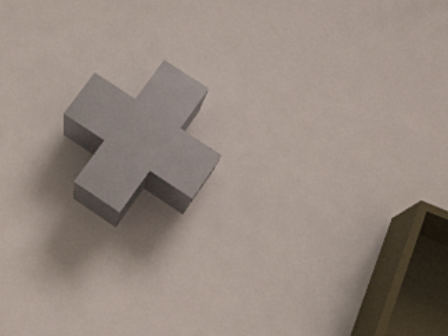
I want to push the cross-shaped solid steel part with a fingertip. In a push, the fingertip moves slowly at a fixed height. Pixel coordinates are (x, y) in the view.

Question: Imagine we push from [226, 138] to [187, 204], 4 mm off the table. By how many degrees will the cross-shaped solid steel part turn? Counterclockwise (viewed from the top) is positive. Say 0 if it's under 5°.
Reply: -30
